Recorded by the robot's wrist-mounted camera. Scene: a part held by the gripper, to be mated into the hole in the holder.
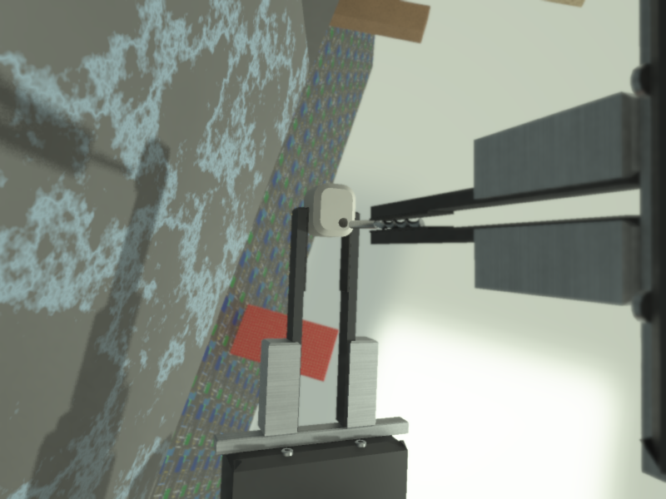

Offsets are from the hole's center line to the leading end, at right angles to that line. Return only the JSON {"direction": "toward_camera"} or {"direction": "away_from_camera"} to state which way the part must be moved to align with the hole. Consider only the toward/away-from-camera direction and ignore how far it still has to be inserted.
{"direction": "toward_camera"}
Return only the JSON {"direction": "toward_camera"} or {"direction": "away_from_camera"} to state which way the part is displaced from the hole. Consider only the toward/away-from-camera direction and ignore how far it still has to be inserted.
{"direction": "away_from_camera"}
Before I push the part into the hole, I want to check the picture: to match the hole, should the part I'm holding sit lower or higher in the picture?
higher
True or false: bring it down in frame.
False
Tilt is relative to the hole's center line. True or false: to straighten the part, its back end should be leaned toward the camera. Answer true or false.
false
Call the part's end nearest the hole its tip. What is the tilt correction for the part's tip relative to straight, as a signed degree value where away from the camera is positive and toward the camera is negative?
-3°
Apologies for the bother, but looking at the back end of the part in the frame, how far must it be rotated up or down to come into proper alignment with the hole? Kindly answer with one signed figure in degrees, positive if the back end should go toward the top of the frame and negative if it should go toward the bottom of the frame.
+2°
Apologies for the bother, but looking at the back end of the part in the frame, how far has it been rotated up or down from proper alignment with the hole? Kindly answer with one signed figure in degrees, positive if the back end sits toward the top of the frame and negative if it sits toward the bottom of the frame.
-2°
